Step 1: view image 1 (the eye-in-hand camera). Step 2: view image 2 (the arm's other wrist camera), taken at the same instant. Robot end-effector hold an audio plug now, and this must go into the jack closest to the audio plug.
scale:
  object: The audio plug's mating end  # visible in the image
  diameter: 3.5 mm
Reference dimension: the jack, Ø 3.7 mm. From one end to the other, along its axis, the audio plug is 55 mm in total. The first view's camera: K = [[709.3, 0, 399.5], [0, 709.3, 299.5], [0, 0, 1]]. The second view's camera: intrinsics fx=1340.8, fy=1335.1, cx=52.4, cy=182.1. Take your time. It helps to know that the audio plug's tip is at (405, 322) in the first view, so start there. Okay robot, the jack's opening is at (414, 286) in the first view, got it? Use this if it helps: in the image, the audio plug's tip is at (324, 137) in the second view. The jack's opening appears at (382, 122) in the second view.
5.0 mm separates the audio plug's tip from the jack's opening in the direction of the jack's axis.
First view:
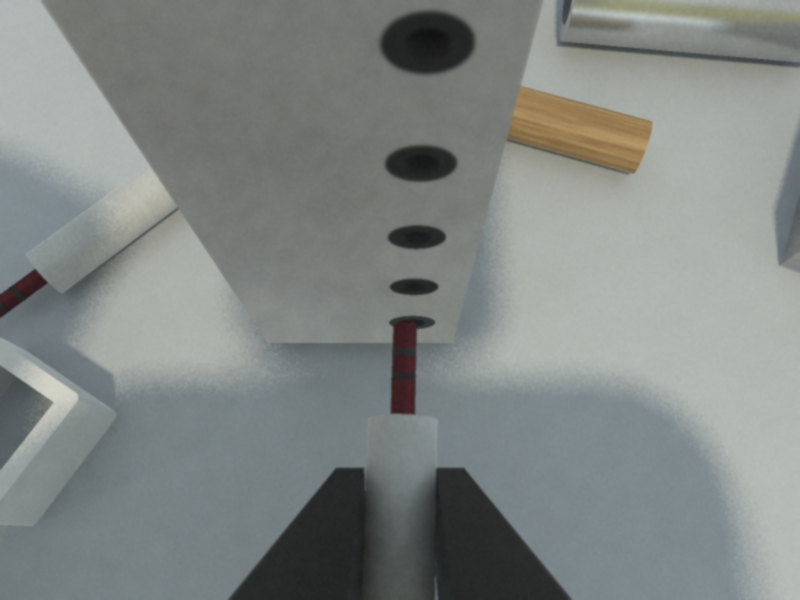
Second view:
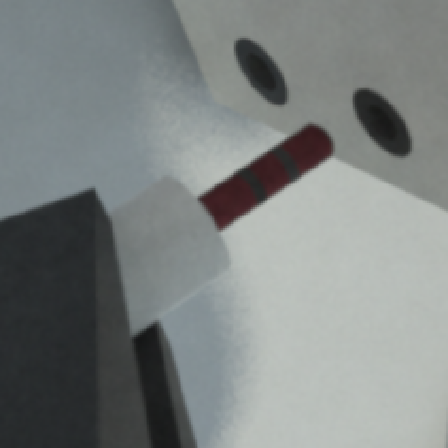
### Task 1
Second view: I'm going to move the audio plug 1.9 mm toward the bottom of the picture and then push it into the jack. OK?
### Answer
Yes. It's already straight, so go ahead.

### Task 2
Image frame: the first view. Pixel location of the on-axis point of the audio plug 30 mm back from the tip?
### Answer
(399, 540)

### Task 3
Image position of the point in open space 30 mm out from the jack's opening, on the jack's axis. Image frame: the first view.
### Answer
(415, 501)

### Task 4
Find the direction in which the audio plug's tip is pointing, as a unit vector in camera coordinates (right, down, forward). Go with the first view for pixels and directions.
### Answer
[0.03, -0.95, 0.30]

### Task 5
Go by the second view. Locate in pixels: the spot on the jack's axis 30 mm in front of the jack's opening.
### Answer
(107, 323)

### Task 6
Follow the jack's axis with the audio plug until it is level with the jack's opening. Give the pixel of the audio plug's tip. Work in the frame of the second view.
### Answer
(367, 106)

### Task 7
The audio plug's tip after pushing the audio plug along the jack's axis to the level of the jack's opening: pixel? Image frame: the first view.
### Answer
(405, 290)

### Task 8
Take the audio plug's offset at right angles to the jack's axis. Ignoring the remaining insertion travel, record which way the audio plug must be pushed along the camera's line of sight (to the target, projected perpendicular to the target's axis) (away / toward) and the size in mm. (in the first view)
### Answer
Toward, 1.4 mm

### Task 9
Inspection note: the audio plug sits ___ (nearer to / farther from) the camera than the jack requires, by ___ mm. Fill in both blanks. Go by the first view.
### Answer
Farther from, 1.4 mm
